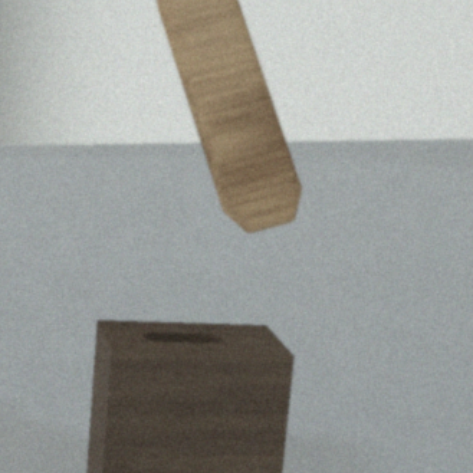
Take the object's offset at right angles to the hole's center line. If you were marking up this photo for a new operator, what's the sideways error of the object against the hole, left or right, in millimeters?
Right, 11.7 mm

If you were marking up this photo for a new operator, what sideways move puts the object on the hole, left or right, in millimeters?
Left, 11.7 mm

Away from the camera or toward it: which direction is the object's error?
Toward the camera.

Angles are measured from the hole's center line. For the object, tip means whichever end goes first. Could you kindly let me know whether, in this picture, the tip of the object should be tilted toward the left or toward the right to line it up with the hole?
The tip should be tilted toward the left.

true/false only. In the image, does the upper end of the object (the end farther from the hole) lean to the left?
true

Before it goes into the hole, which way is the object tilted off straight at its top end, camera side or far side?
Far side
